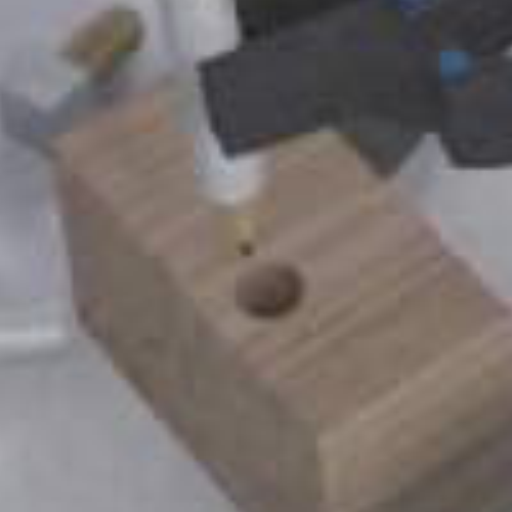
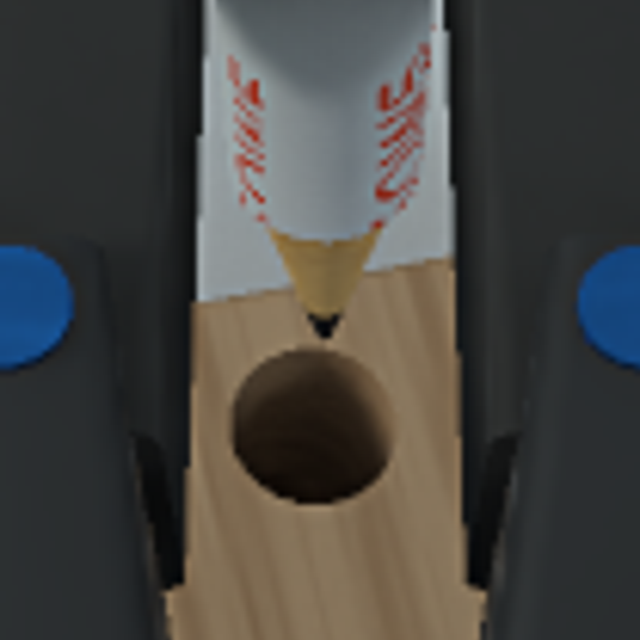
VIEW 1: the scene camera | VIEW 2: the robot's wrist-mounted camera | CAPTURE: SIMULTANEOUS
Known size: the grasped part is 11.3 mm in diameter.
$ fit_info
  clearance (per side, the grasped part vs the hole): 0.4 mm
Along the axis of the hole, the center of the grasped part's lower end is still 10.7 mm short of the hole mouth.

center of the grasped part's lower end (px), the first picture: (248, 255)
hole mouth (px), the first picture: (269, 290)
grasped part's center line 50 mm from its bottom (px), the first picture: (210, 75)
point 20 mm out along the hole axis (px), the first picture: (260, 211)
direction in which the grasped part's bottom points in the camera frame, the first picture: [0.09, 0.72, 0.69]
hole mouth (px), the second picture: (313, 425)
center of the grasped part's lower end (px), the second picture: (325, 332)
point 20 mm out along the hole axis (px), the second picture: (340, 322)
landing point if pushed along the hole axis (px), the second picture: (311, 386)
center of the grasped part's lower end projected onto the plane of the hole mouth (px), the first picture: (252, 297)
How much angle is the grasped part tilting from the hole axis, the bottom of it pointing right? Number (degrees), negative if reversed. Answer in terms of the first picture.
3
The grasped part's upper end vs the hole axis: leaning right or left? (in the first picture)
left
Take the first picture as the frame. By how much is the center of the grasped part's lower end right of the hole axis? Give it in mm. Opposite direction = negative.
-2.8
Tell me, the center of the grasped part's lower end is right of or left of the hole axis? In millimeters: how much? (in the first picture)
left, 2.8 mm
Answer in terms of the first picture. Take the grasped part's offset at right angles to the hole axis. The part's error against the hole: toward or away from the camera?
Toward
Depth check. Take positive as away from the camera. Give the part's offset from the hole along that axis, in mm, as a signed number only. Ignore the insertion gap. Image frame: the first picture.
-0.9
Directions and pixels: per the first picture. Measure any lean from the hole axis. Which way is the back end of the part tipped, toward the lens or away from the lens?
Toward the lens
